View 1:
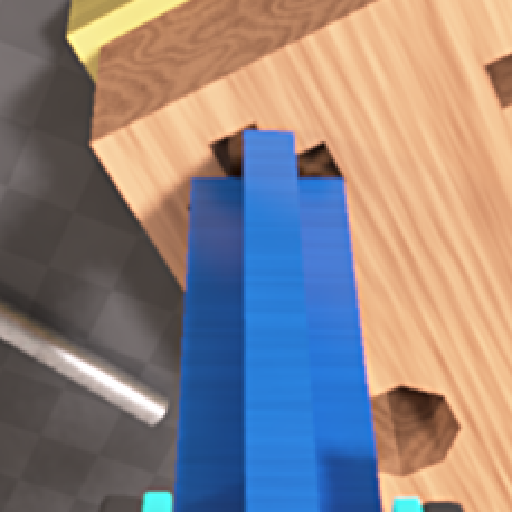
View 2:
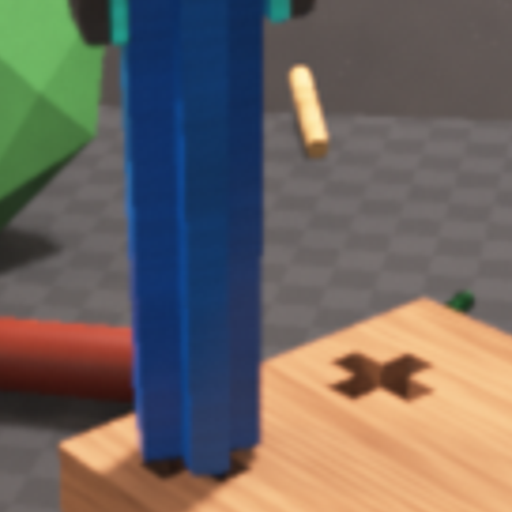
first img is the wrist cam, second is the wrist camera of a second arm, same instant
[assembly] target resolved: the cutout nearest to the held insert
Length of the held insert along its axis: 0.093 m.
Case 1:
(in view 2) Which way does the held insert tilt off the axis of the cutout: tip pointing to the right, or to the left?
right

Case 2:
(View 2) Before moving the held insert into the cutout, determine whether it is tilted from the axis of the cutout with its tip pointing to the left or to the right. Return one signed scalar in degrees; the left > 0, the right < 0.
-2.1

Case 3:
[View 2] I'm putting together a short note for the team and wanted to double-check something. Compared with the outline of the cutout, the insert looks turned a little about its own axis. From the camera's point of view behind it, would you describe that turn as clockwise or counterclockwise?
Clockwise

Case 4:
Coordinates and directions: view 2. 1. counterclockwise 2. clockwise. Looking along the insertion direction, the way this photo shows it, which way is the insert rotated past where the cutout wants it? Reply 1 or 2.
2

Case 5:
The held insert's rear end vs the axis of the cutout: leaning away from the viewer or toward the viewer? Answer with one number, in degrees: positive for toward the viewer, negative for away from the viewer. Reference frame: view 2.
-0.5
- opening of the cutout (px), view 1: (266, 194)
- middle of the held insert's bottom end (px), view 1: (266, 195)
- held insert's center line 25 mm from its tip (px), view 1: (270, 304)
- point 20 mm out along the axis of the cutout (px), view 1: (274, 281)
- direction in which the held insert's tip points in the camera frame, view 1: [0.04, -0.61, 0.80]
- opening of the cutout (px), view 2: (198, 452)
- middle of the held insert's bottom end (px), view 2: (198, 449)
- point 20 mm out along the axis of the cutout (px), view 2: (200, 341)
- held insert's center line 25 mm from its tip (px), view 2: (195, 308)
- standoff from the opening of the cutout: 0.5 mm
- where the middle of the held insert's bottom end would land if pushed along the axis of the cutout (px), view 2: (198, 452)
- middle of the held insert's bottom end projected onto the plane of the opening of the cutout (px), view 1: (266, 193)

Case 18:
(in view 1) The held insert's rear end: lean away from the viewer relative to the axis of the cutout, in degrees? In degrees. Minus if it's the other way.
-1.1
